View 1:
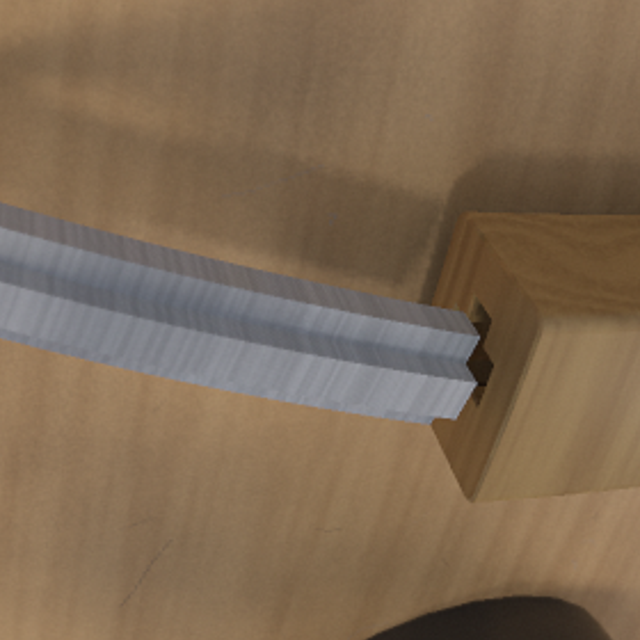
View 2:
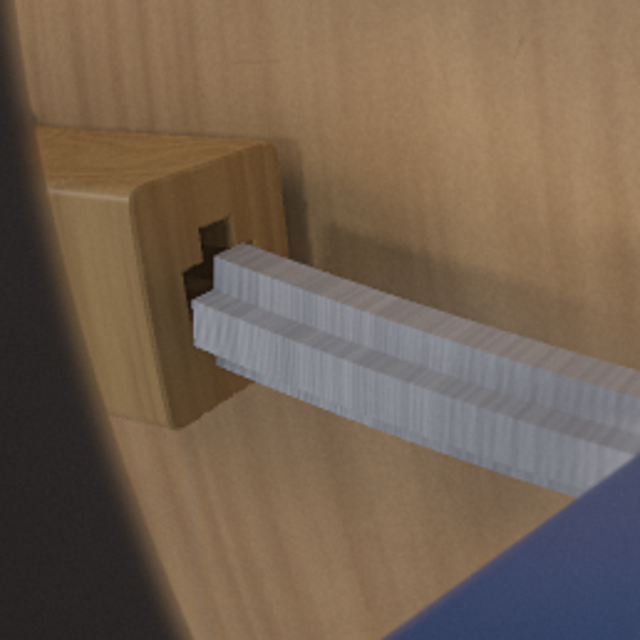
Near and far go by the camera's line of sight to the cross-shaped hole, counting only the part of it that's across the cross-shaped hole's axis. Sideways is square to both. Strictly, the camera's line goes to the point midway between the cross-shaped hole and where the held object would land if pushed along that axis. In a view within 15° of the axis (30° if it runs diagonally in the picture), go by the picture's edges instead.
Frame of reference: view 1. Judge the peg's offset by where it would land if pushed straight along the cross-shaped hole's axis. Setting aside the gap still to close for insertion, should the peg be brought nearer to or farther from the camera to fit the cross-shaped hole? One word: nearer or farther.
farther
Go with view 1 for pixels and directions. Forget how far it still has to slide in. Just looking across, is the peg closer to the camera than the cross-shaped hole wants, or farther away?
closer
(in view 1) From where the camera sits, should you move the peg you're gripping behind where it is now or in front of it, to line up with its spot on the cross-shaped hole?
Behind
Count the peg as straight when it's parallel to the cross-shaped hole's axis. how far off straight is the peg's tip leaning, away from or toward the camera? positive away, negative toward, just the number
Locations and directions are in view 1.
+7°
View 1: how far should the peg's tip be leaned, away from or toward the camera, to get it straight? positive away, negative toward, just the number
-7°
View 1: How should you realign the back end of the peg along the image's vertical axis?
Tilt it down
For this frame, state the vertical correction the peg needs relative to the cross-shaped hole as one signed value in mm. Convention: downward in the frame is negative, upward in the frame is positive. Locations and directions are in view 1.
+1.8 mm
